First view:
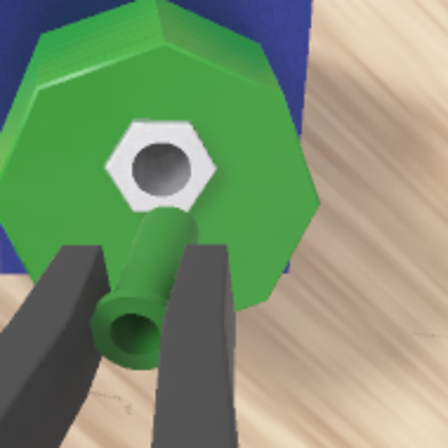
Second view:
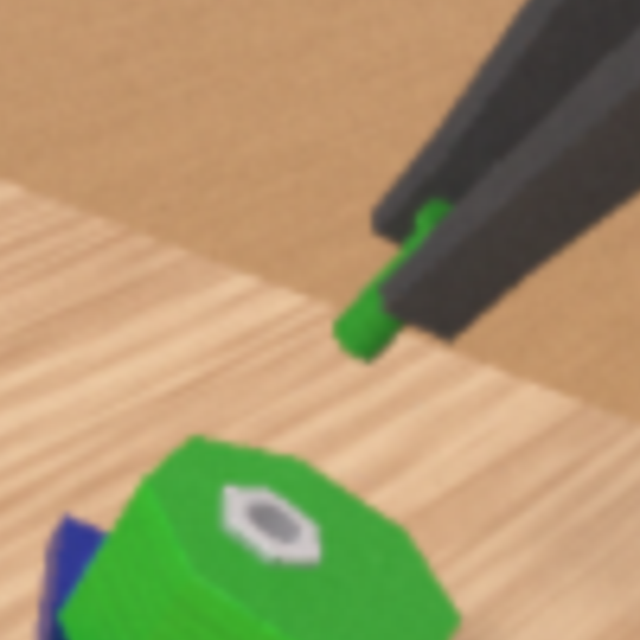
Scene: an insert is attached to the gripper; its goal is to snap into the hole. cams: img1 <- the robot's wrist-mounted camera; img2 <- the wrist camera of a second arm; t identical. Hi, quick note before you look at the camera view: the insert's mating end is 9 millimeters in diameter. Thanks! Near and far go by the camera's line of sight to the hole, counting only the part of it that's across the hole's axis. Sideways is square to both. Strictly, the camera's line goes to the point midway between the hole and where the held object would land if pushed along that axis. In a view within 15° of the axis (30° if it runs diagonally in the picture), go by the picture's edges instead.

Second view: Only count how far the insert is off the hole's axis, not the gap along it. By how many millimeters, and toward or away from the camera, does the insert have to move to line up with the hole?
2.7 mm away from the camera.
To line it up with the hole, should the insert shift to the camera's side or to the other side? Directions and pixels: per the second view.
the other side
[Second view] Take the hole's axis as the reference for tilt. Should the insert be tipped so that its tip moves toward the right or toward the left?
Its tip should move toward the right.
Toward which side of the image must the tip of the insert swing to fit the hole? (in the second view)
Right
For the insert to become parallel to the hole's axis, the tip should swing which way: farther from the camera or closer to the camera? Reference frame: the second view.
Closer
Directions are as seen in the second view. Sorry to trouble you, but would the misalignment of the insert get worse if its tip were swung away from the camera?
Yes
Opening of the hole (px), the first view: (161, 169)
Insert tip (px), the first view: (169, 231)
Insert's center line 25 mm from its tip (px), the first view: (136, 330)
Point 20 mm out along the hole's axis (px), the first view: (169, 217)
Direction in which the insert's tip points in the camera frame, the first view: [0.04, -0.58, 0.82]
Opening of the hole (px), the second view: (273, 522)
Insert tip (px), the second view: (355, 340)
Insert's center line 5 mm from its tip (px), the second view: (374, 320)
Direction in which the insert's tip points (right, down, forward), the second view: [-0.52, 0.65, 0.55]
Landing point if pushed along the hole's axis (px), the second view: (246, 513)
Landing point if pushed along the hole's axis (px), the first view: (155, 143)
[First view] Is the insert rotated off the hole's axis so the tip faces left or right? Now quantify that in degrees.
Right, 15°
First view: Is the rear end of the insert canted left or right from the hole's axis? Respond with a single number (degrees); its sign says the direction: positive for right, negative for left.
-15
